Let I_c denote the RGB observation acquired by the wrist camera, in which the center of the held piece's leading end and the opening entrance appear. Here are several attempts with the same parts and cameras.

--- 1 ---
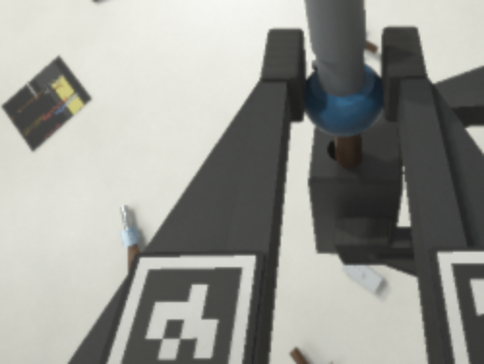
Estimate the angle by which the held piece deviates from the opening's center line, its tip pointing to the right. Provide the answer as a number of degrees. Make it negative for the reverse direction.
3
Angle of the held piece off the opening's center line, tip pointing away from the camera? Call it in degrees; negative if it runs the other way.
-3
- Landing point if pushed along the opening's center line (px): (349,158)

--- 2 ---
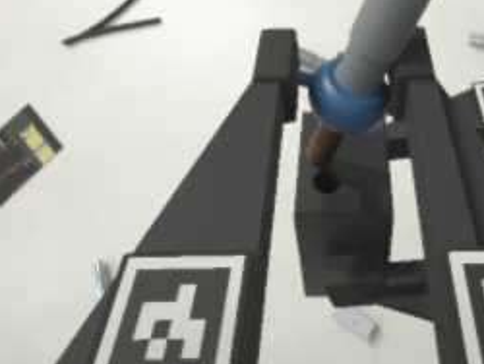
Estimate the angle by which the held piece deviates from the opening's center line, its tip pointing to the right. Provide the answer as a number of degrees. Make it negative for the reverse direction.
-20
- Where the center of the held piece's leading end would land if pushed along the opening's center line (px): (318,165)

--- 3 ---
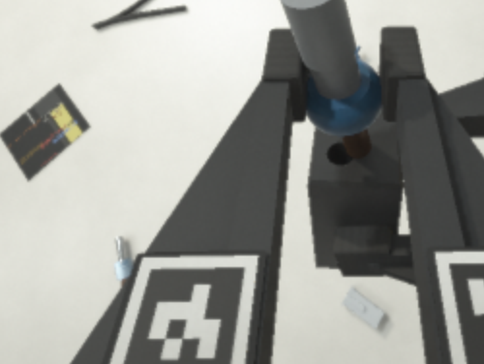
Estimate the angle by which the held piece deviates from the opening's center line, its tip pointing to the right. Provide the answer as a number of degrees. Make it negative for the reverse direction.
9
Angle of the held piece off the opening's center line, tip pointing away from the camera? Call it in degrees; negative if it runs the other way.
8
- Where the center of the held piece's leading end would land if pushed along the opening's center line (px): (358,149)

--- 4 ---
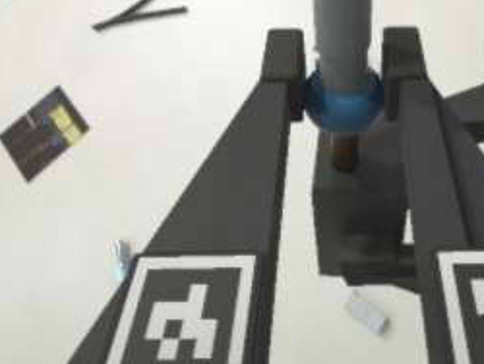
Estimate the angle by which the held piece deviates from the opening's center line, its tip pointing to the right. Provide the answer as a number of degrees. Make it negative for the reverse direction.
0
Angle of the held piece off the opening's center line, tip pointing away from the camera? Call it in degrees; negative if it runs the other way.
0
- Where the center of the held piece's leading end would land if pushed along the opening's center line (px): (345,160)

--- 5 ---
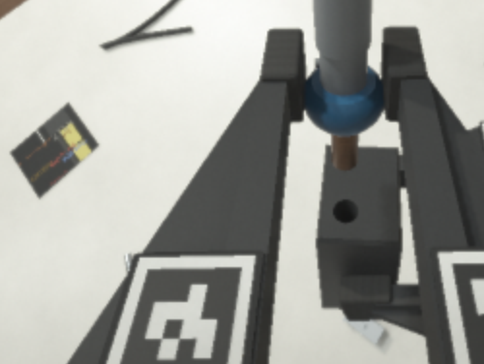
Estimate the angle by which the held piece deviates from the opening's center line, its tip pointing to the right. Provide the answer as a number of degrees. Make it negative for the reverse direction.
0
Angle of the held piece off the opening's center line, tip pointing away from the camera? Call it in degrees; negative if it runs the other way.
0
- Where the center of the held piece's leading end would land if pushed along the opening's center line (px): (345,210)

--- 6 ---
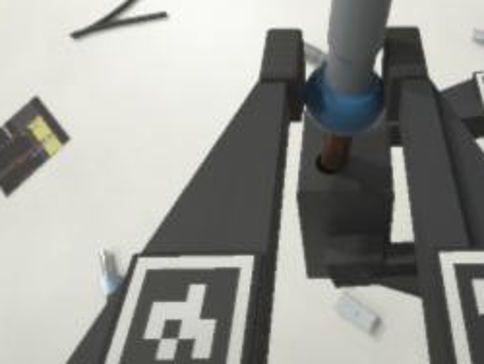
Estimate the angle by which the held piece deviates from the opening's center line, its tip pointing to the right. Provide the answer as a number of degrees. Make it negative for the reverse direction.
-7
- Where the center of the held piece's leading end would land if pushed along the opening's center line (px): (334,161)

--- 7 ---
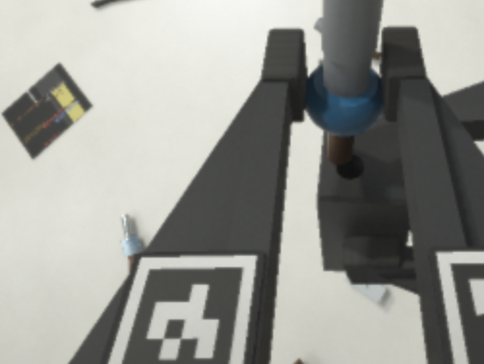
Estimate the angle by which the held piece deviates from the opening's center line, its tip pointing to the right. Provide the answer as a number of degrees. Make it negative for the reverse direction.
-4
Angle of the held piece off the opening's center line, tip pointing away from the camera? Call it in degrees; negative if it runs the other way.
0
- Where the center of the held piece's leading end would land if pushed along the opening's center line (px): (339,155)
